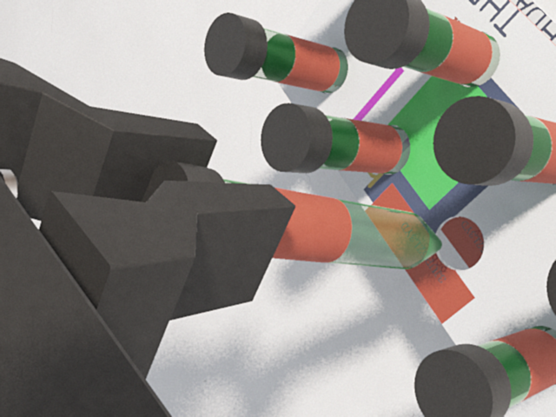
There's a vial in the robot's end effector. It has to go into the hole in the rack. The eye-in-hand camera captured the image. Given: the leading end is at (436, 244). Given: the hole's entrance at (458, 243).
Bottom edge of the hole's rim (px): (461, 270)
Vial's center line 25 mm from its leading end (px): (372, 236)
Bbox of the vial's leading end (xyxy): [430, 237, 442, 251]
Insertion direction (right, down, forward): [0.69, 0.00, 0.72]
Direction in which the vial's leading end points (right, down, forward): [0.75, 0.12, 0.65]
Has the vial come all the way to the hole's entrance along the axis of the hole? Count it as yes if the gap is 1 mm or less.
No
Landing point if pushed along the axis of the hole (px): (458, 242)
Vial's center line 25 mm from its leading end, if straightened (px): (380, 248)
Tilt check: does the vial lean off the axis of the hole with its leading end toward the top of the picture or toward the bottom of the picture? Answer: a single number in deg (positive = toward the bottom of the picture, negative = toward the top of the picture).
7
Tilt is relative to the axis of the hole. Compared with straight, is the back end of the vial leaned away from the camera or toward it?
Away from the camera
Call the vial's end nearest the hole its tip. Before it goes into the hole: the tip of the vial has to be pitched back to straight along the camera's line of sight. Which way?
Away from the lens
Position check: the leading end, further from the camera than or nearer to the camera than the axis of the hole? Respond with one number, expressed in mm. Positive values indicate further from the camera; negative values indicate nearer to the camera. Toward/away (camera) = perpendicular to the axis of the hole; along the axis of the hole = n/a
0.1
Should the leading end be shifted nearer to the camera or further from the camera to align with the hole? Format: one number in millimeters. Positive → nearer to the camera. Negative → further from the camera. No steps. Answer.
0.1
